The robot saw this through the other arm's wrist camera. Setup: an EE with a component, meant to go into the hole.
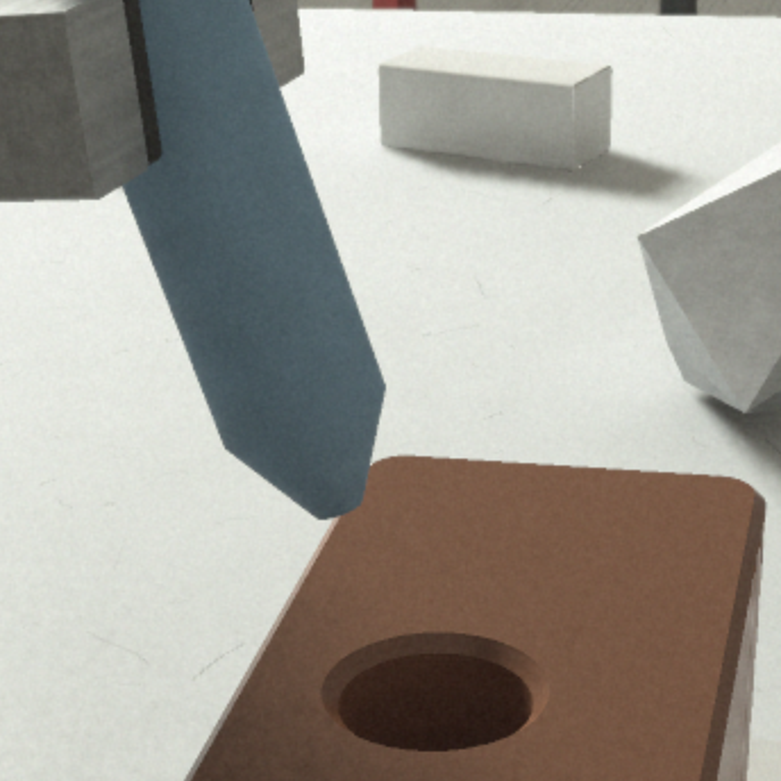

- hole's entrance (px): [434, 689]
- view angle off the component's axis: 72°
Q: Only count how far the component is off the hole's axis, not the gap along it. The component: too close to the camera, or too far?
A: Too far
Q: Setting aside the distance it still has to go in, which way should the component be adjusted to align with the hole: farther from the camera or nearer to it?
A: Nearer
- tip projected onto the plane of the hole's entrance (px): [346, 671]
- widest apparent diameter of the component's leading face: 51 px
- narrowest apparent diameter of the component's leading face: 15 px
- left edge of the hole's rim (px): [337, 692]
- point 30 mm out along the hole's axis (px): [426, 338]
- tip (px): [338, 508]
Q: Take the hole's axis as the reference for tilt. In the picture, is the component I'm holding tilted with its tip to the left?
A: No
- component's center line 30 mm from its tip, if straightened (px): [320, 127]
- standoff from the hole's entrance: 14.9 mm
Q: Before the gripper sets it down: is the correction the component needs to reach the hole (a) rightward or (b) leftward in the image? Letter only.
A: a
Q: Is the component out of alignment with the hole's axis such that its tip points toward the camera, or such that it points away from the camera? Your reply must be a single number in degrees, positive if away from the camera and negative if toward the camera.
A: -7
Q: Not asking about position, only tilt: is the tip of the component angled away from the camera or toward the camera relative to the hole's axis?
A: toward
